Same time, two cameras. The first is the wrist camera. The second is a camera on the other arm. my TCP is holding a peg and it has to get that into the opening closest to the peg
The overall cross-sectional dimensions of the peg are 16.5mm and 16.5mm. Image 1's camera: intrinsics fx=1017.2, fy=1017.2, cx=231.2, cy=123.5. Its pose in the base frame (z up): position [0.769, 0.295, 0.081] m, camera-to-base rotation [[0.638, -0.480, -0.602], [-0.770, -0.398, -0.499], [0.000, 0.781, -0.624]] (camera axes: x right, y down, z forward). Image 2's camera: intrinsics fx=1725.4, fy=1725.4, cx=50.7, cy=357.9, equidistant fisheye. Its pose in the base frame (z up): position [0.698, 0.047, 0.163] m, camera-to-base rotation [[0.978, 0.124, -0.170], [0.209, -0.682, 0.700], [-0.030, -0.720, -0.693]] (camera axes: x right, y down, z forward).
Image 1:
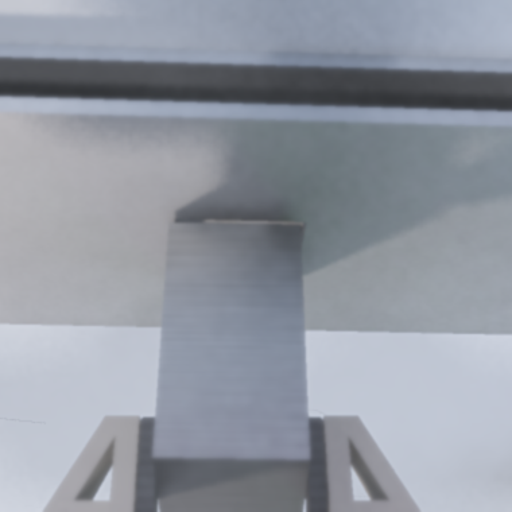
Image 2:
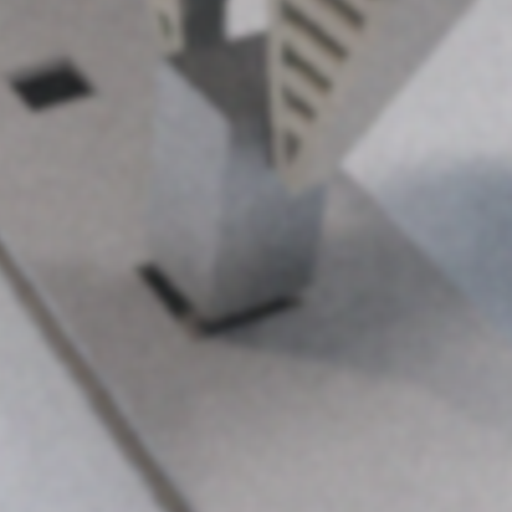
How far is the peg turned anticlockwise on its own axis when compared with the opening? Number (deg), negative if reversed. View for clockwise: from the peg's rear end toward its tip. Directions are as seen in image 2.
+3
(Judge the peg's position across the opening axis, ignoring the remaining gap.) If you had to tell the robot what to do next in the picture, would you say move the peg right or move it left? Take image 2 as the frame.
I'd say move it left.
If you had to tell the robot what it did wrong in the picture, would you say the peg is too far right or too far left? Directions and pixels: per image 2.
I'd say it's too far right.
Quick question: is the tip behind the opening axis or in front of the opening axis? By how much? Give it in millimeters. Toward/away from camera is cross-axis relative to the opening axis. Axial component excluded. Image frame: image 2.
behind, 1.3 mm
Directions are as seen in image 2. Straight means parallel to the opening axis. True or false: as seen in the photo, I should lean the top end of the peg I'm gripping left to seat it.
True
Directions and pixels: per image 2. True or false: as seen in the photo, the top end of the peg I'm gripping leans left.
False
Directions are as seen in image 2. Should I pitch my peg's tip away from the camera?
Yes.
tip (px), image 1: (234, 261)
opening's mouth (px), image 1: (237, 255)
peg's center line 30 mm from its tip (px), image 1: (231, 484)
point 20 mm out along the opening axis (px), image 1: (237, 397)
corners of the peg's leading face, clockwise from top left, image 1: (168, 222), (300, 224), (294, 297), (174, 295)
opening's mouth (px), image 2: (218, 285)
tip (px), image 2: (227, 268)
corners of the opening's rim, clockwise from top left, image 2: (133, 267), (241, 231), (304, 304), (192, 344)
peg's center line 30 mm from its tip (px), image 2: (249, 78)
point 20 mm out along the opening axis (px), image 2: (223, 167)
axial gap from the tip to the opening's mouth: 2.0 mm
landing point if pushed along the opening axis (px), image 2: (227, 280)
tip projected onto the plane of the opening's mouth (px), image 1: (234, 248)
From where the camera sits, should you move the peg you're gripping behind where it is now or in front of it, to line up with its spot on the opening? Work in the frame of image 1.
Behind
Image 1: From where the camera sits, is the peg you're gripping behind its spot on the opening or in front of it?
In front
